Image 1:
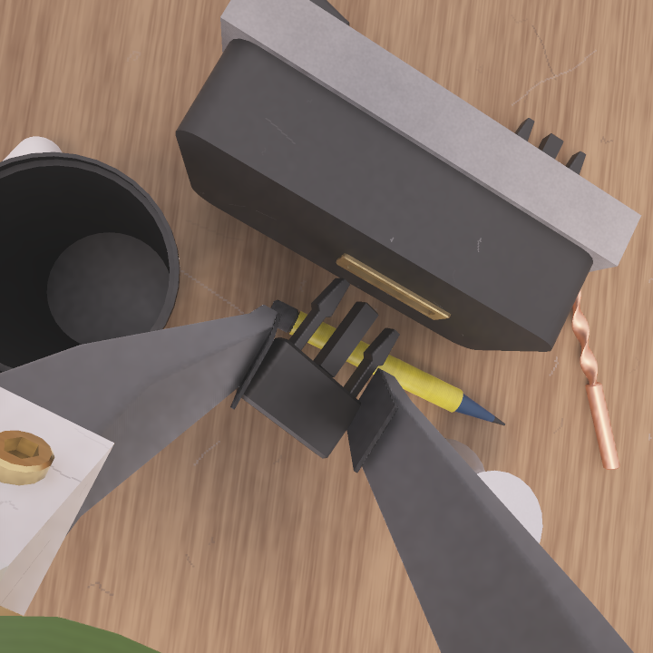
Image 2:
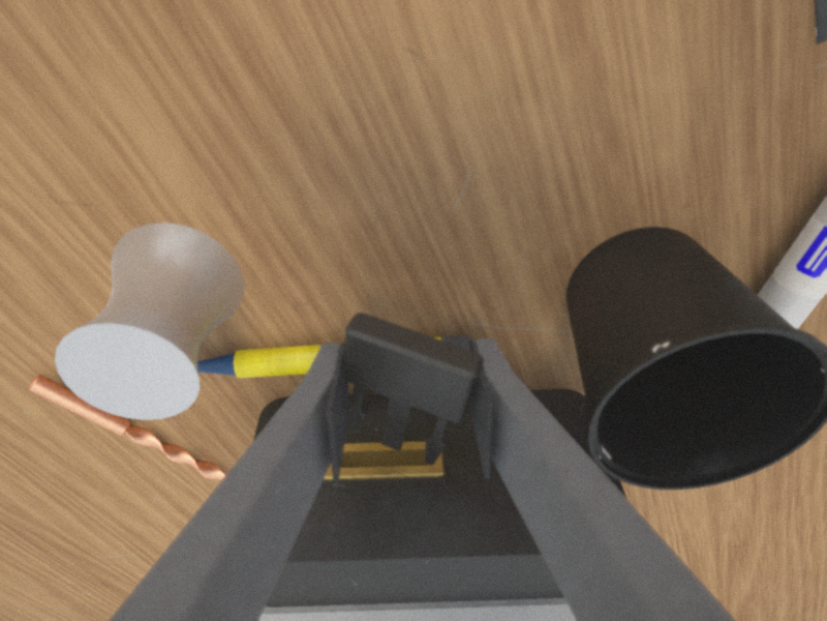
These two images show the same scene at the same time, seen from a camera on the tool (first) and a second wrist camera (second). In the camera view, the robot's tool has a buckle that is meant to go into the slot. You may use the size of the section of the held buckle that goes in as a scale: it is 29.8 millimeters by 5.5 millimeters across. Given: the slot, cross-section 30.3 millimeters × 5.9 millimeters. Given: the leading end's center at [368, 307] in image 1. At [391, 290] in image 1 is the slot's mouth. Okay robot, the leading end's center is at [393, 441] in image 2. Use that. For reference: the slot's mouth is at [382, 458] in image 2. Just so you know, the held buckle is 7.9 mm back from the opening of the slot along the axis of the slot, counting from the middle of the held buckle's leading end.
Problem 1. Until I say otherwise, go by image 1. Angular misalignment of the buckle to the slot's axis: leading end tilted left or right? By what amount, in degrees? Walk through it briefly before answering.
Leading end at [368, 307]
30 mm back along its center line: [309, 387]
If it were straight, that would be at [321, 395]
The difference has a component of 13.7 px left
At about 3.44 px/mm, that's 13.7 / 3.44 = 4.0 mm
Its tail end leans asin(4.0 / 30) = 8° that way, so its leading end points right
Final answer: Right, 8 degrees
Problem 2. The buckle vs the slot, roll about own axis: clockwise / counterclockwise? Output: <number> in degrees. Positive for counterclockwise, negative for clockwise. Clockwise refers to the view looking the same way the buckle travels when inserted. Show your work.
Across its leading end, its midline runs from [339, 278] to [395, 334]
Matched to the slot, that would run from [333, 279] to [402, 334]
So it's rolled about 20° clockwise
Final answer: -20
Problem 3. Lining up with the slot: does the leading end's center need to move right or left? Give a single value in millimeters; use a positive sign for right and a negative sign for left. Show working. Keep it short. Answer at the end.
Leading end at [368, 307], slot at [391, 290]
Gap along the axis ≈ 7.9 mm
Pushed straight in, it lands at [380, 284]
Its miss has a component of 12.3 px left
Scale that way ≈ 3.31 px/mm
Offset = 12.3 / 3.31 = 3.7 mm
Final answer: +3.7
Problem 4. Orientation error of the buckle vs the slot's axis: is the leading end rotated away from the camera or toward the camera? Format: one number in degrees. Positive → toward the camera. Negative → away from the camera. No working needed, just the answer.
-7
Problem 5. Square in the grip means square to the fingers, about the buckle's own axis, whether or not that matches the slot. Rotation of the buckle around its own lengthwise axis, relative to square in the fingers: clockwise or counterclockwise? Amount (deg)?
Clockwise, 21 degrees
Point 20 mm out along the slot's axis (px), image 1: [360, 348]
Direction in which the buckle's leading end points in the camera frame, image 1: [0.58, -0.78, 0.22]
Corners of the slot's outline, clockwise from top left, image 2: [332, 451], [431, 449], [432, 465], [331, 468]
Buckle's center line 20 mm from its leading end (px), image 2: [402, 400]
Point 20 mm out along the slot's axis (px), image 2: [378, 415]
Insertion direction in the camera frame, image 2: [0.01, 0.78, 0.63]
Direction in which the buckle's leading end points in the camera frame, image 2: [-0.14, 0.71, 0.69]
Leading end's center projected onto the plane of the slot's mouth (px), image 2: [394, 457]
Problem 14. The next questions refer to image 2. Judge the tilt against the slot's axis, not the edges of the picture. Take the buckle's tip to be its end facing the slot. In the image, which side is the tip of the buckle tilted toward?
Left
